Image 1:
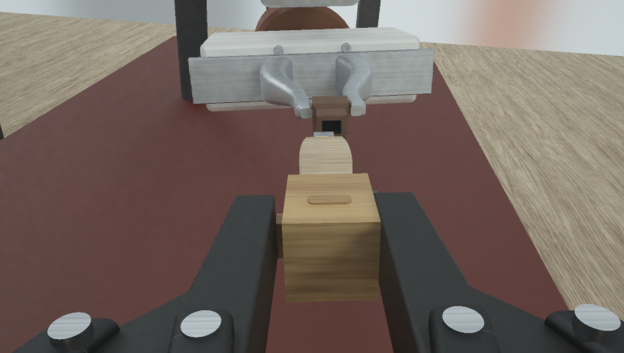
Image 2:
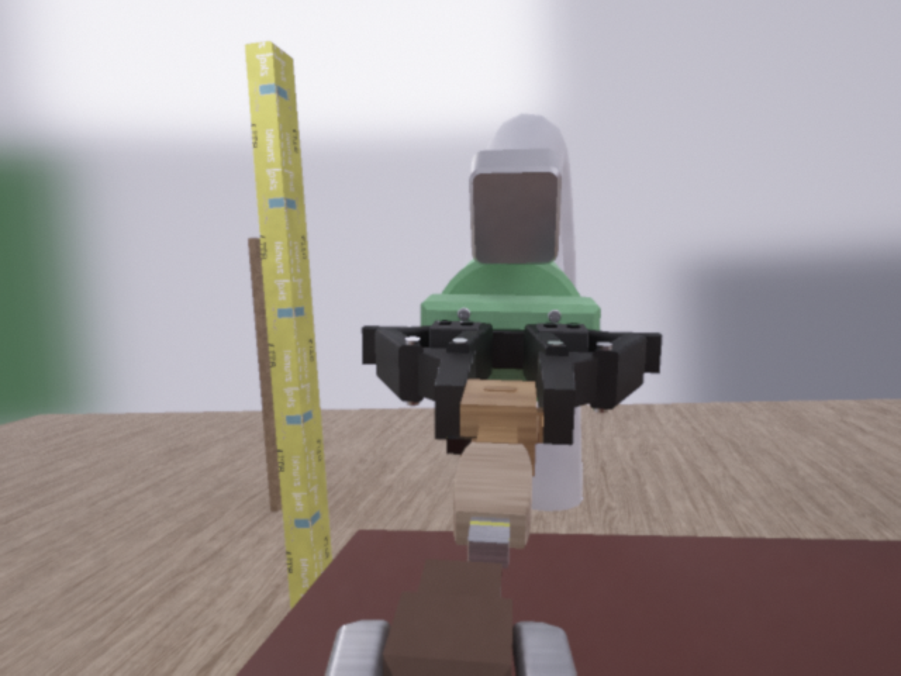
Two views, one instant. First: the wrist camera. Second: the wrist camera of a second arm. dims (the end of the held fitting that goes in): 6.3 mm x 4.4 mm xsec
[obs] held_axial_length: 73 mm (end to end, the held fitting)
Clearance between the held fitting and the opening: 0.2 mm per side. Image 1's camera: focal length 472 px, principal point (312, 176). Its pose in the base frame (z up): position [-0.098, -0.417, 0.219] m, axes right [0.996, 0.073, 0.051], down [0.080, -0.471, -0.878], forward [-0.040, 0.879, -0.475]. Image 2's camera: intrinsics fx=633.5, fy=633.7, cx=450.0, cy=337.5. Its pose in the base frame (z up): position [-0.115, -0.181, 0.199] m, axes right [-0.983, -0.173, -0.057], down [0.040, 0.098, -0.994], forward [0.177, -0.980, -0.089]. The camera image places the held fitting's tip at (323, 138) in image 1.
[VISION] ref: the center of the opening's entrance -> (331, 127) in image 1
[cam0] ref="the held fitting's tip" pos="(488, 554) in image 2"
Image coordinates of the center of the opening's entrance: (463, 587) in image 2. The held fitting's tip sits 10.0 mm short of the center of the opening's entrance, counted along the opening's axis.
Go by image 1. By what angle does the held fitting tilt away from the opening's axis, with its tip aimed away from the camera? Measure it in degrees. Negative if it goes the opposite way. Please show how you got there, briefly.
If it were straight, the held fitting would be seen about 18° from end-on
It's seen about 18° from end-on
Its tail end leans 18 - 18 = 0°
Final answer: 0

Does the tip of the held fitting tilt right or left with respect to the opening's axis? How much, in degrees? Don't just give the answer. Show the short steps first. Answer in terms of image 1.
Tip at (323, 138)
50 mm back along its center line: (327, 206)
If it were straight, that would be at (327, 206)
The difference has a component of 0.0 px right
At about 4.34 px/mm, that's 0.0 / 4.34 = 0.0 mm
Its tail end leans asin(0.0 / 50) = 0° that way
Final answer: 0 degrees

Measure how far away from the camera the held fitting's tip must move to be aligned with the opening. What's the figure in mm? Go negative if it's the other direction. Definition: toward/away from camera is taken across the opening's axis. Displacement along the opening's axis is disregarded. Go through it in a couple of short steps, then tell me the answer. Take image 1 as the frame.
Image 1: tip at (323, 138), opening at (331, 127)
Image 2: tip at (488, 554), opening at (463, 587)
Let g be the gap along the axis, d the offset away from image 1's camera, and s the offset to the right in image 1
s ≈ -3.0 mm
In image 1 it looks 3.1 mm out along the axis: 0.3 g + 0.95 d + 0.03 s = 3.1
In image 2 it looks 5.3 mm out along the axis: 0.54 g - 0.84 d - 0.04 s = 5.3
Solving: g = 9.9 mm, d = 0.2 mm
Final answer: -0.2

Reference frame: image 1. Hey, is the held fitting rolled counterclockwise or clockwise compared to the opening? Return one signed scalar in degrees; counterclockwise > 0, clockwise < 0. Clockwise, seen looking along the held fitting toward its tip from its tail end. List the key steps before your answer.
Across its tip, its midline runs from (314, 138) to (333, 137)
Matched to the opening, that would run from (314, 138) to (333, 137)
So it's rolled about 0°
Final answer: 0
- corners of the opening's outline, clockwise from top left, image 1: (321, 120), (341, 120), (341, 133), (322, 134)
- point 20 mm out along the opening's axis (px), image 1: (334, 146)
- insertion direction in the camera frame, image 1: [0.00, -0.39, 0.92]
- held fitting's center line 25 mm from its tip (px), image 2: (493, 486)
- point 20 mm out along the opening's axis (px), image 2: (473, 520)
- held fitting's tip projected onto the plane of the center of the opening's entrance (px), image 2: (484, 592)
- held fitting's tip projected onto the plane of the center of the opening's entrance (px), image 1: (323, 128)
